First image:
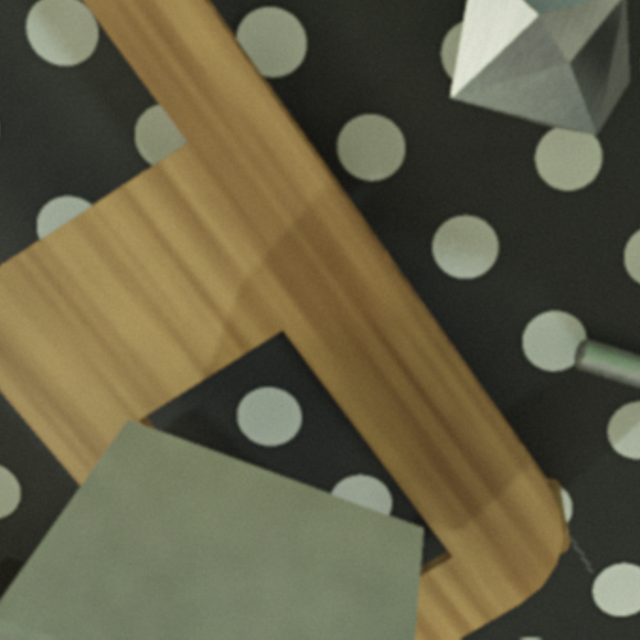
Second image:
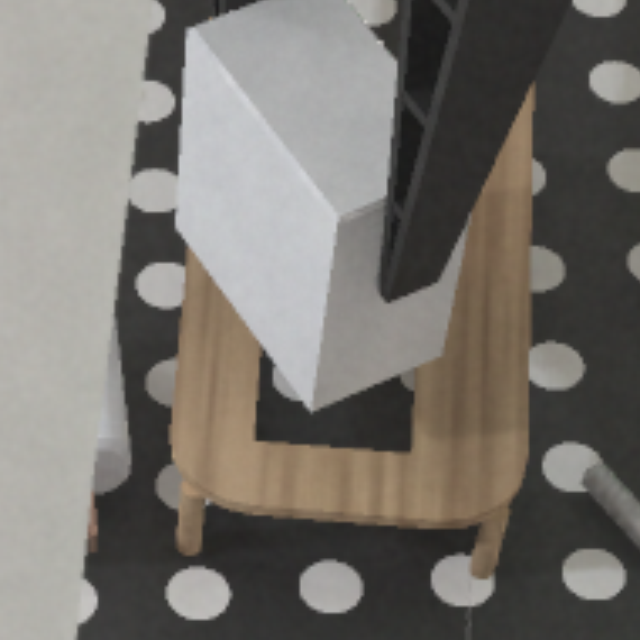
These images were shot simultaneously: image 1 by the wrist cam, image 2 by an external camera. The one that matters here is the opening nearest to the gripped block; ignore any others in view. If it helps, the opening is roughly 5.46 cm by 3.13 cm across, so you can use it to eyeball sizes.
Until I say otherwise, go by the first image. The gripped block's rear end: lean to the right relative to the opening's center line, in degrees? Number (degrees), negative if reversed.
0
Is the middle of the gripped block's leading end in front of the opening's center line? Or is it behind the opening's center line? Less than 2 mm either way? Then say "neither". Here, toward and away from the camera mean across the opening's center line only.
Behind
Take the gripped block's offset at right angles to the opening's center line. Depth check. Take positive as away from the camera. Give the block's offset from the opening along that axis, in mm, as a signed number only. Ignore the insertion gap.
+6
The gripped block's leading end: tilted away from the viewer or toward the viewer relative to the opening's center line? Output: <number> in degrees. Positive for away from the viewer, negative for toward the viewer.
0
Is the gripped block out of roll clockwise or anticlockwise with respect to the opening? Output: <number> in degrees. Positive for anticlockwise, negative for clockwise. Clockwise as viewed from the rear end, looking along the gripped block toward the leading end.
34
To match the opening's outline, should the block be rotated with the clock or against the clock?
with
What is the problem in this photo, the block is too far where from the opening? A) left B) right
A
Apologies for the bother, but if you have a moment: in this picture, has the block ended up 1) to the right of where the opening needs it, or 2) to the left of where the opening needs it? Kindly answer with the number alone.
2
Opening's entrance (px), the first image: (299, 490)
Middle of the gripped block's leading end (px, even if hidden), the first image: (248, 543)
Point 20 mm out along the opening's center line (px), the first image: (280, 555)
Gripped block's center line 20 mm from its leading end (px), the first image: (221, 619)
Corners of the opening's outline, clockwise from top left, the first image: (138, 420), (282, 329), (453, 557), (315, 638)
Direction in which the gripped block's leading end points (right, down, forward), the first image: [-0.04, -0.24, 0.97]
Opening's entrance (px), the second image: (339, 339)
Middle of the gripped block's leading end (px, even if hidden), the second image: (306, 293)
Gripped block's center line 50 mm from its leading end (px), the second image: (331, 99)
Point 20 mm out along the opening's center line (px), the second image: (350, 269)
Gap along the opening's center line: 11 mm
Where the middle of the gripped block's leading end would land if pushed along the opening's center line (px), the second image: (301, 332)
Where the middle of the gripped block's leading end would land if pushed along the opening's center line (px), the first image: (261, 507)
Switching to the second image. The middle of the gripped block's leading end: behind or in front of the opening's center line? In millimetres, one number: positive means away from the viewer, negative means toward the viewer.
0
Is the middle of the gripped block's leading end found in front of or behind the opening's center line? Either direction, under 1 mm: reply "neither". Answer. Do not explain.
neither
